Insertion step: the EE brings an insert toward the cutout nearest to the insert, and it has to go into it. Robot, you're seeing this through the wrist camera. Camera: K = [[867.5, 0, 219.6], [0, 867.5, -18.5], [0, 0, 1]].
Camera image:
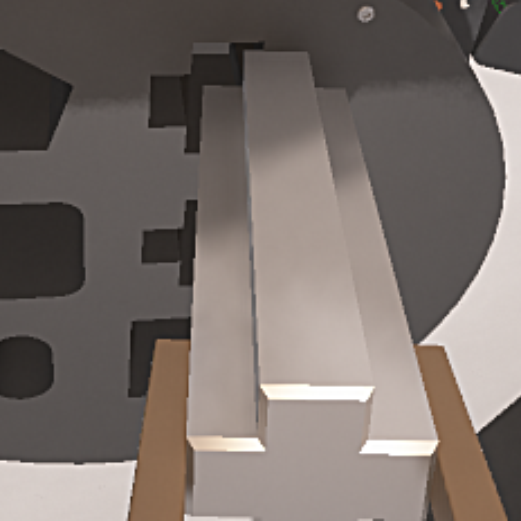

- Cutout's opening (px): (222, 100)
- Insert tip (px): (272, 111)
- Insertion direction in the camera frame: [-0.13, -0.56, 0.82]
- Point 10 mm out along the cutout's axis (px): (227, 127)
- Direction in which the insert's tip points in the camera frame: [0.01, -0.37, 0.93]
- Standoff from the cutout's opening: 0.0047 m
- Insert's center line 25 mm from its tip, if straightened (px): (291, 184)
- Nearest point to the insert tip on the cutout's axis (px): (225, 112)
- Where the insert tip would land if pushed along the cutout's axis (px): (269, 99)
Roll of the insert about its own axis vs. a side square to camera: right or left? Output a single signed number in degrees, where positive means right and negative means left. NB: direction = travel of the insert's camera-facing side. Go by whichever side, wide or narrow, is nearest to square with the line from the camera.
8
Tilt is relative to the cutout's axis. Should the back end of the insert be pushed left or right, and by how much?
Right, 5°
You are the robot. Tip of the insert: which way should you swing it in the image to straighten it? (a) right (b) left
b
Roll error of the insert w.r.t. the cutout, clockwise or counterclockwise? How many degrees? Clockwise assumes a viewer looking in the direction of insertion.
3° counterclockwise
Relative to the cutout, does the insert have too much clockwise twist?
No.
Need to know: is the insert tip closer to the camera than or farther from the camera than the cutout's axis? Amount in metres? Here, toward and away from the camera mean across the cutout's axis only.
0.0034 m farther
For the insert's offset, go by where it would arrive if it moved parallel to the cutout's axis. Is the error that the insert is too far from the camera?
Yes
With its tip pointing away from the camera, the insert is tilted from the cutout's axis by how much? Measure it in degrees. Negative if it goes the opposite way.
14
